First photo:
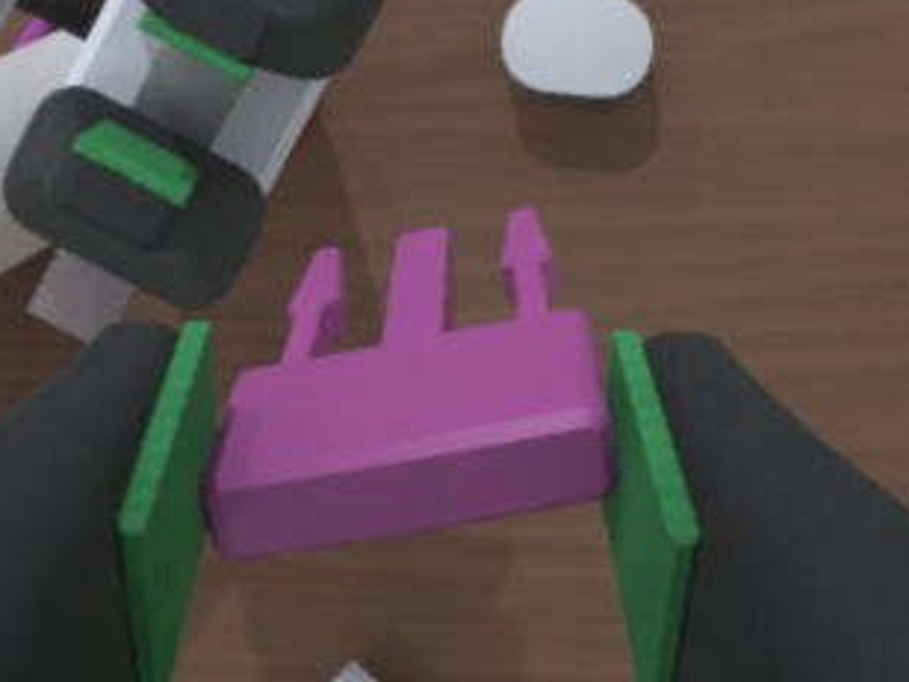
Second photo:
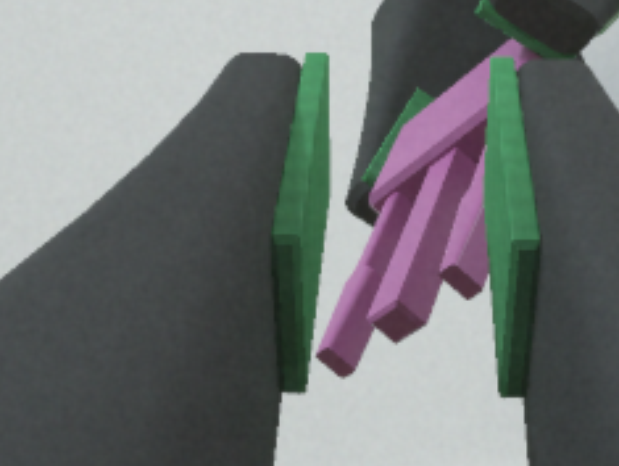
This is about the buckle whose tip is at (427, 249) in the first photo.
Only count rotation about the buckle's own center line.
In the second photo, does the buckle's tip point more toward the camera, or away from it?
toward

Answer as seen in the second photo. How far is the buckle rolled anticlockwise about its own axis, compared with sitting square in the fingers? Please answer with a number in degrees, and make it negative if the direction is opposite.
-14
